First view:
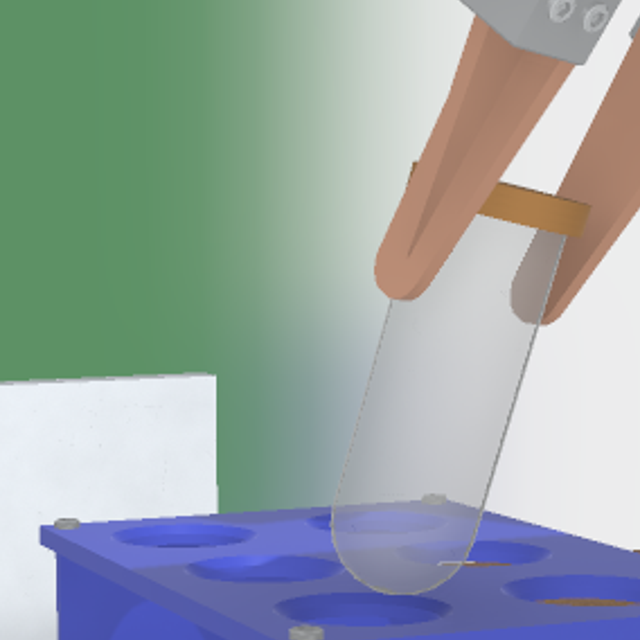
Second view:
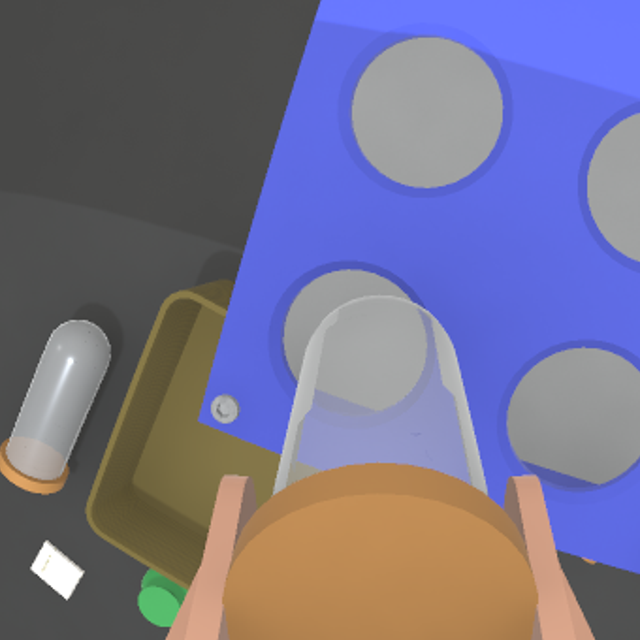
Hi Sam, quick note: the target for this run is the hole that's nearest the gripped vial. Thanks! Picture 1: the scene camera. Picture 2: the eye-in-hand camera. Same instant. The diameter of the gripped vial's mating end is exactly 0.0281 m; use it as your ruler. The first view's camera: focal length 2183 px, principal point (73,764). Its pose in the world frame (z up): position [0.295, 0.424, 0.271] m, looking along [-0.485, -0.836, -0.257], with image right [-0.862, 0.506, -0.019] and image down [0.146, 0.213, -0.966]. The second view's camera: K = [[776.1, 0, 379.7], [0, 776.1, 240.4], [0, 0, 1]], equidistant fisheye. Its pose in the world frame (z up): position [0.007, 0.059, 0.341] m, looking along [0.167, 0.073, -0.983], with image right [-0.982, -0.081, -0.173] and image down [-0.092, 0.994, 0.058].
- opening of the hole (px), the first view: (362,608)
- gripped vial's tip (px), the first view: (383,590)
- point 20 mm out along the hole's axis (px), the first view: (363,505)
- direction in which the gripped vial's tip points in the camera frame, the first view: [-0.23, 0.92, 0.31]
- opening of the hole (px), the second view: (350,346)
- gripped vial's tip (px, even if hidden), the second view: (380,343)
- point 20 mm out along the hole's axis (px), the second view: (326,367)
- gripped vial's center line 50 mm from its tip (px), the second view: (380,479)
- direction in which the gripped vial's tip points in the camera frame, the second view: [0.00, -0.25, 0.97]
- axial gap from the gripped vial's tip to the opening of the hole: 0.26 cm
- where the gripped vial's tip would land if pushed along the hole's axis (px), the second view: (382,341)
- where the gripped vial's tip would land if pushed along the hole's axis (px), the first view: (383,603)
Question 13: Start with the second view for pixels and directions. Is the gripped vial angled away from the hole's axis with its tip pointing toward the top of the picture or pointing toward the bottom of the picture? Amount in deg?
up, 11.2°
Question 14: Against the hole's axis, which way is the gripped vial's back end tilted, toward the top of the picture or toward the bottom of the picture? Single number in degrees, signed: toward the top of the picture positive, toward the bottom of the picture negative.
-11.2
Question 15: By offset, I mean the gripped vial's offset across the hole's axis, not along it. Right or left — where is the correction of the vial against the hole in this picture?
Left
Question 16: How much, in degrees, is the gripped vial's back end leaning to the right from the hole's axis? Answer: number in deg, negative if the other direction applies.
9.8
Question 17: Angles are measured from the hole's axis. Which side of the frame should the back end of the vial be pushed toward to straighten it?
Left
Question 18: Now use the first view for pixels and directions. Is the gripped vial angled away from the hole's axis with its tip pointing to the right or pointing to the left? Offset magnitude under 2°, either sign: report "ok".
left
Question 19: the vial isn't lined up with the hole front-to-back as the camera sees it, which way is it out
back, away from the camera
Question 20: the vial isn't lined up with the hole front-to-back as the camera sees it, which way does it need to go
forward, toward the camera
